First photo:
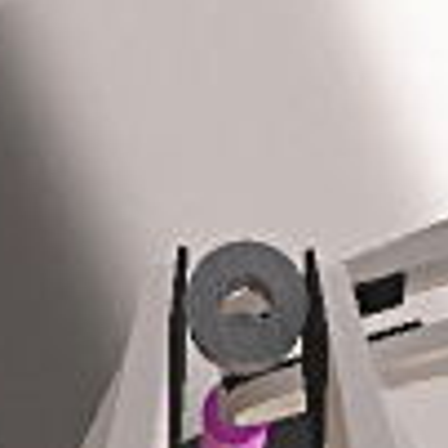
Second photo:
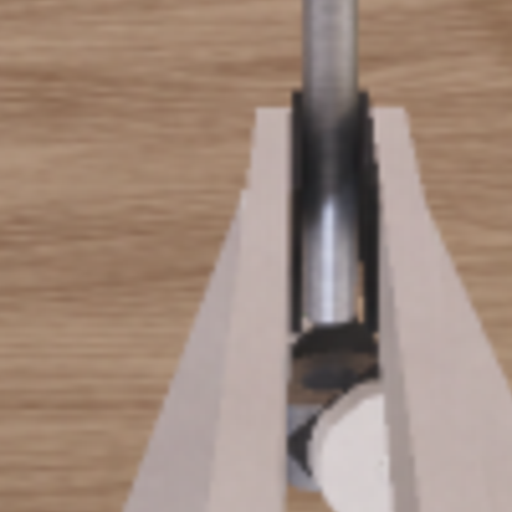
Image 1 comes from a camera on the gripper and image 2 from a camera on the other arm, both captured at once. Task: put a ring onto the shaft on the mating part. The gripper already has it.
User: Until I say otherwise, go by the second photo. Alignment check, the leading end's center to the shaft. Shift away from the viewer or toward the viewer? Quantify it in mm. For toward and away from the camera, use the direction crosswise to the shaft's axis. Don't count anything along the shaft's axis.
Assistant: 0.0 mm
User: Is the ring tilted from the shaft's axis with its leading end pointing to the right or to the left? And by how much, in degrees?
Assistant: left, 5.8 degrees
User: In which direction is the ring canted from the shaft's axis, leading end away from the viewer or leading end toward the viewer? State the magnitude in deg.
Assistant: toward, 2.4 degrees
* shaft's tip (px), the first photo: (243, 331)
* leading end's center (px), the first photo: (245, 315)
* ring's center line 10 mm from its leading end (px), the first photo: (246, 303)
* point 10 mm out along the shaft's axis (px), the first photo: (245, 312)
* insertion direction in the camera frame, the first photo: [-0.01, 0.31, 0.95]
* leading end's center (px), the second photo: (329, 378)
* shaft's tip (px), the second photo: (329, 316)
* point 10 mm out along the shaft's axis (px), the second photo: (329, 390)
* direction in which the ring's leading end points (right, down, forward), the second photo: [-0.10, -0.96, -0.27]
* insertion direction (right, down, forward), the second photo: [0.00, -0.97, -0.23]
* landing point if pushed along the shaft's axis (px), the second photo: (329, 316)
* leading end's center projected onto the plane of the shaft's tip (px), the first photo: (243, 330)
